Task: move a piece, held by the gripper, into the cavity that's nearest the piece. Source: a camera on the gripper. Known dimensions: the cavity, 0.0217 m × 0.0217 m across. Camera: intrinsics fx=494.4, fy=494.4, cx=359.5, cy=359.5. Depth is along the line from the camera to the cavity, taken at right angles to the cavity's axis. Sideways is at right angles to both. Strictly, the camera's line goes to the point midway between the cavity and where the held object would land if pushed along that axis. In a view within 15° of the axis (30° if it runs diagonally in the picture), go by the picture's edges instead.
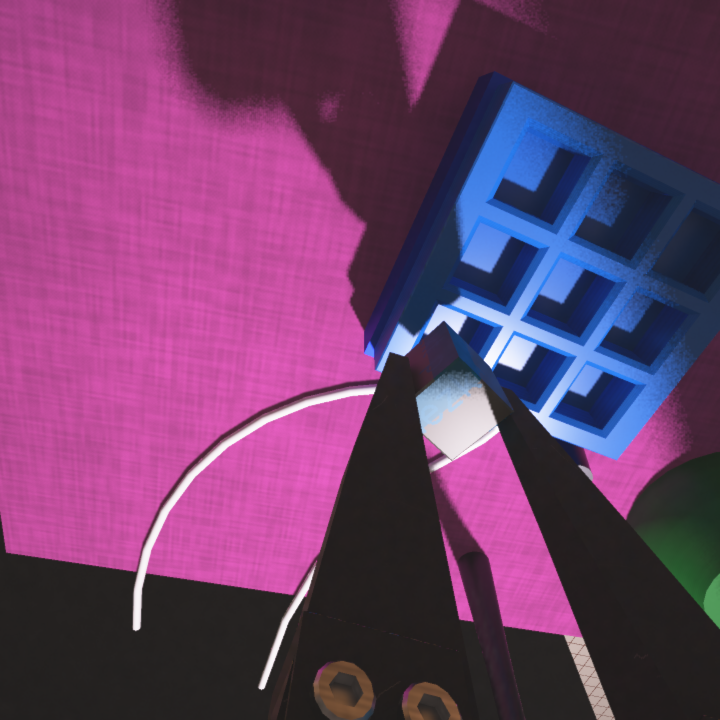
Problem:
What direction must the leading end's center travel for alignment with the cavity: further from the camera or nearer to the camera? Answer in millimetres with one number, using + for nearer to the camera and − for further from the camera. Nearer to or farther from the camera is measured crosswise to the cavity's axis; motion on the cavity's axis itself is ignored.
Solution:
-5.5

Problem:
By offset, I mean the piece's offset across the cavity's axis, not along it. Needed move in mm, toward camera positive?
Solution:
-5.5 mm

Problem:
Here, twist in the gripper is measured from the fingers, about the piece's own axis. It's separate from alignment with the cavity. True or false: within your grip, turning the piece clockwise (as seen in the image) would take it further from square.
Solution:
True

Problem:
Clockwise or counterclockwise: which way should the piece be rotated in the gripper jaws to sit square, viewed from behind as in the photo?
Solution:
Counterclockwise

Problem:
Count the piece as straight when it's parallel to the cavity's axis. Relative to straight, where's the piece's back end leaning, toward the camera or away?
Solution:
It's leaning toward the camera.

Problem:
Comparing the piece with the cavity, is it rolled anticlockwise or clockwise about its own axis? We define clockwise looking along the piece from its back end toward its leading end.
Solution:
Clockwise

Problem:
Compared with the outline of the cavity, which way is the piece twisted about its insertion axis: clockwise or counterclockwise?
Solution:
It's twisted clockwise.
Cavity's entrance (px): (453, 344)
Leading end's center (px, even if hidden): (441, 365)
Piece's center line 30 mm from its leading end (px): (455, 411)
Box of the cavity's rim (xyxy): [412, 306, 495, 380]
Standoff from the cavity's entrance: 22.4 mm
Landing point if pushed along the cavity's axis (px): (432, 337)
